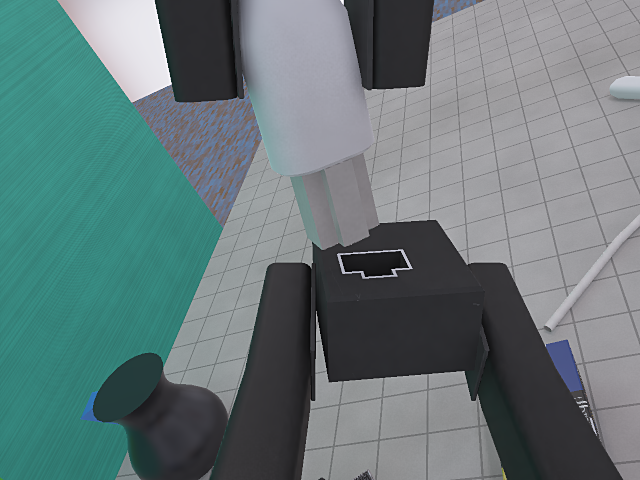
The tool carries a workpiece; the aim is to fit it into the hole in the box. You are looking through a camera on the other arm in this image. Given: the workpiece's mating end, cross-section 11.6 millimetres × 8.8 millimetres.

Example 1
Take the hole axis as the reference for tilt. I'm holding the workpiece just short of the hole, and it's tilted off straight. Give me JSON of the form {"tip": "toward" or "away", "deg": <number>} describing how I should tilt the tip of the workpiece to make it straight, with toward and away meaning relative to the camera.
{"tip": "toward", "deg": 2}
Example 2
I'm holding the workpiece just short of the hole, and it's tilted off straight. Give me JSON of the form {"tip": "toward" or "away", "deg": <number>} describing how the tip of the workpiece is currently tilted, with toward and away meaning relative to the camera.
{"tip": "away", "deg": 2}
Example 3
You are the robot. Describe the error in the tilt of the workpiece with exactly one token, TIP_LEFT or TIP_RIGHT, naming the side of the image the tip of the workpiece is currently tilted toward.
TIP_RIGHT
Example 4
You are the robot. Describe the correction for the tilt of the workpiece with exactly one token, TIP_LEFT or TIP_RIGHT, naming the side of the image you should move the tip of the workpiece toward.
TIP_LEFT
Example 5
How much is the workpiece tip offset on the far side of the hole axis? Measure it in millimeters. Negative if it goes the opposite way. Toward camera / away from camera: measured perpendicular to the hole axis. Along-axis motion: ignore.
-1.3
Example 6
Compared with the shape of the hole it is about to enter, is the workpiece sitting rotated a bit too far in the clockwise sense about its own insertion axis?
No
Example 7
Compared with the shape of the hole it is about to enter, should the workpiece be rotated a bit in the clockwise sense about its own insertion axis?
Yes
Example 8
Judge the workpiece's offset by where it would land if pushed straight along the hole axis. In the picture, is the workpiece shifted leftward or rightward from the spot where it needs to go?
It's shifted leftward.
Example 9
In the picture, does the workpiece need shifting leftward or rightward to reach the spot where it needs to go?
It needs shifting rightward.
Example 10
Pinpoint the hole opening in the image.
(373,261)
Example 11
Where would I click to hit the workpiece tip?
(343,232)
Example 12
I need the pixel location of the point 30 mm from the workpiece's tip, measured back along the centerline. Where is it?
(301,68)
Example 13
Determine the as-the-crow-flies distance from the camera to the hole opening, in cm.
11.1 cm
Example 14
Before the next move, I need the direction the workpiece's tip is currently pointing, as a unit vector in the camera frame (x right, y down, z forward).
[0.24, 0.86, 0.45]
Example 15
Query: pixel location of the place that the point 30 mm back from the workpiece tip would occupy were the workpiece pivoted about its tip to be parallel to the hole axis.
(342,61)
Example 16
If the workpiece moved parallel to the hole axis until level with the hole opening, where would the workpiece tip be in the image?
(343,264)
